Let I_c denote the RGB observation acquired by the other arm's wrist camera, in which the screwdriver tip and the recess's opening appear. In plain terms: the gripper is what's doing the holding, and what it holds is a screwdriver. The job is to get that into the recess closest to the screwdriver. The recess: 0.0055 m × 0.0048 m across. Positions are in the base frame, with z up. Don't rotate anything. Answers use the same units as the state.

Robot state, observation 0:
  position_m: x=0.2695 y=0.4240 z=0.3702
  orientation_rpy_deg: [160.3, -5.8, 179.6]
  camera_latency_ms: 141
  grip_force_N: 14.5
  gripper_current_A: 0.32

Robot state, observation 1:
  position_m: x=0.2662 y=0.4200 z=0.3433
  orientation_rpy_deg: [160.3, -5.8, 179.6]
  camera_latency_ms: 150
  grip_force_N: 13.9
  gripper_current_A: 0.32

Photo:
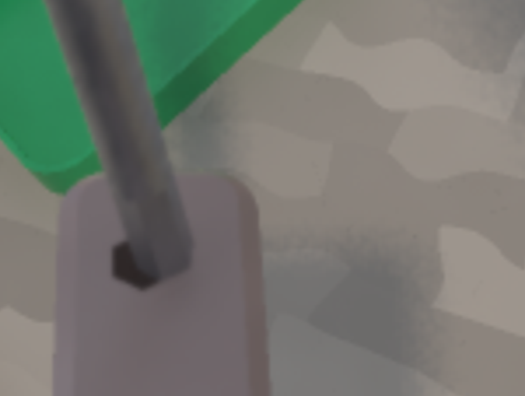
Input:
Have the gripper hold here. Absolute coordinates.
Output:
x=0.2662 y=0.4200 z=0.3433
